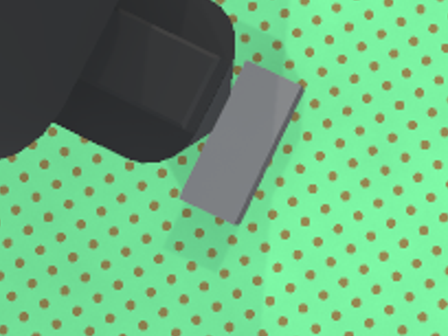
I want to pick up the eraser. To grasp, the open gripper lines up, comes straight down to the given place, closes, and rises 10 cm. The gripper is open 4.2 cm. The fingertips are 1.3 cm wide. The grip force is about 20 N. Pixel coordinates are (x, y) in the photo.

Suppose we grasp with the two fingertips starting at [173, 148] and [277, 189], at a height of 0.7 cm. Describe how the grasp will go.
It's held firmly, and lifts cleanly.
